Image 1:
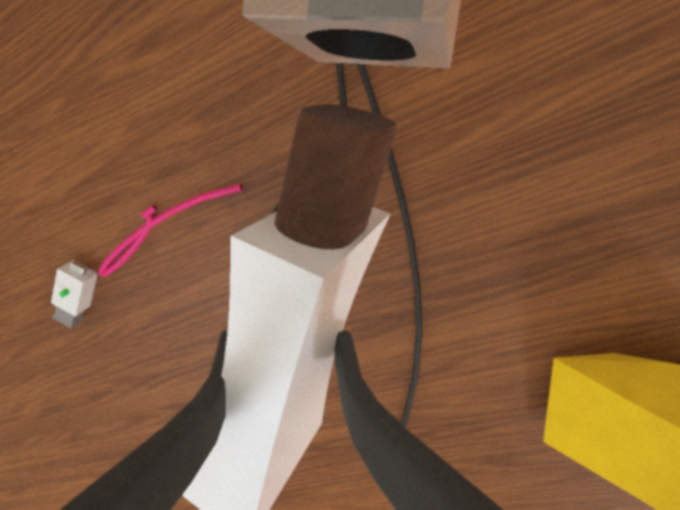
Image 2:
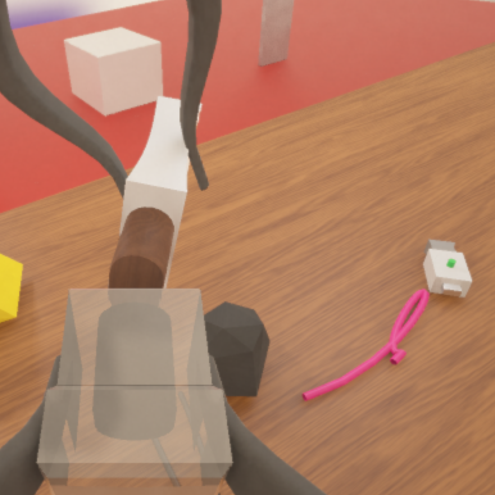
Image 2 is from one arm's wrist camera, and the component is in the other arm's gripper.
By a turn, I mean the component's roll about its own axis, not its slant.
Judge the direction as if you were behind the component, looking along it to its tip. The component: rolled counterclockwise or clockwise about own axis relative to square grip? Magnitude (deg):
counterclockwise, 28°
